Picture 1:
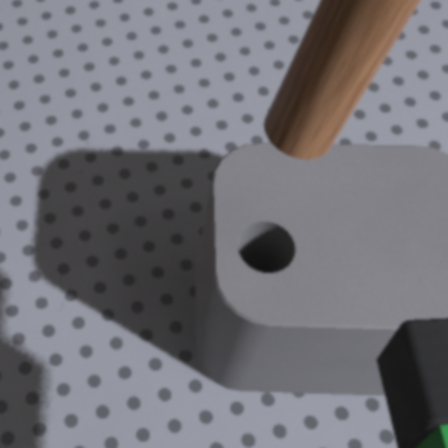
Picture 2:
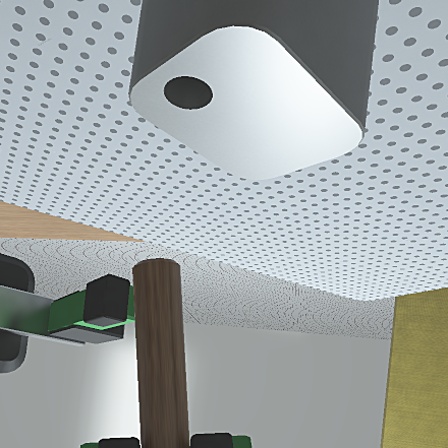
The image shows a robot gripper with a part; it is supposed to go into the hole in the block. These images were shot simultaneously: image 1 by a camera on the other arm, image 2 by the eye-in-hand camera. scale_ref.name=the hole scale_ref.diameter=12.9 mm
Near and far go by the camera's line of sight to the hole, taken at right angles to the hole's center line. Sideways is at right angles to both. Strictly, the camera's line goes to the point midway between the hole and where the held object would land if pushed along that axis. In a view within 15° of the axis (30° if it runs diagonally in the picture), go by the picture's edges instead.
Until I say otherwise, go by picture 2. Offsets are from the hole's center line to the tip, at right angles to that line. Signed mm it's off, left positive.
2 mm
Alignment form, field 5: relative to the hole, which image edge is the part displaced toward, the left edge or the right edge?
Left edge
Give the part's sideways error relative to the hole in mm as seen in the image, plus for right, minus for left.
-2 mm
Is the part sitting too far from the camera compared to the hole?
No
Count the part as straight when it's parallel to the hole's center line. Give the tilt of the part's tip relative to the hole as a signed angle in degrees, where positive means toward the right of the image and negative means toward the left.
-11°
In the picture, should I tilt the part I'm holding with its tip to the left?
No
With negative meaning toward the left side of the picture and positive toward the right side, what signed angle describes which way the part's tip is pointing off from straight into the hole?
-11°
